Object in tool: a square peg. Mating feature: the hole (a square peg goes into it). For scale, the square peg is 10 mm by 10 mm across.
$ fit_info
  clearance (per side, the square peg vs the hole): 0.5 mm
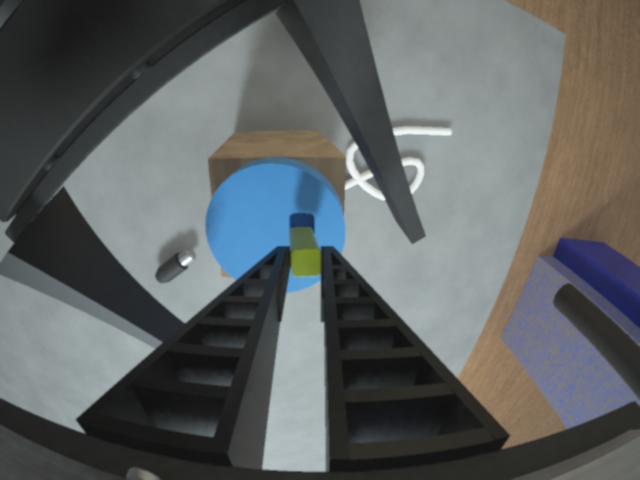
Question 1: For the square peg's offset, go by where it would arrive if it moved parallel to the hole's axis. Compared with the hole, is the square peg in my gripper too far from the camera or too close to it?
It's too far from the camera.
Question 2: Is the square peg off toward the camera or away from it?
away
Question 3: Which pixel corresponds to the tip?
(300, 238)
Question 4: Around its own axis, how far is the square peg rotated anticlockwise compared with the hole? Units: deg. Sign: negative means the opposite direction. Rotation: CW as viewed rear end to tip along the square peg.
1
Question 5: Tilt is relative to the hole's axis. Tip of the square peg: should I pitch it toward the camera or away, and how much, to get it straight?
Toward, 11°
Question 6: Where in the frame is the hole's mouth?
(302, 225)
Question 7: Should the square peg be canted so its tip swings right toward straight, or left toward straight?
Right
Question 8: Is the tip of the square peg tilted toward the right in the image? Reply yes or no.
no
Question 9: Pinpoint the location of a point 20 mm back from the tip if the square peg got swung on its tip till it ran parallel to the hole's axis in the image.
(298, 262)
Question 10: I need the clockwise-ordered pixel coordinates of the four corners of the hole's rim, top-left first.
(289, 213), (314, 213), (314, 236), (289, 236)
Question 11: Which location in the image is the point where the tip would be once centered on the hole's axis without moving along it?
(301, 232)
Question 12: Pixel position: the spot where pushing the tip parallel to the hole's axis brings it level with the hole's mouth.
(301, 231)
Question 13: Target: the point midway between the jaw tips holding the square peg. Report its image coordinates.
(305, 256)
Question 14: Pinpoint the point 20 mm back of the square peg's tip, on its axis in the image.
(304, 253)
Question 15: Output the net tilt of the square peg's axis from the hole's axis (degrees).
12
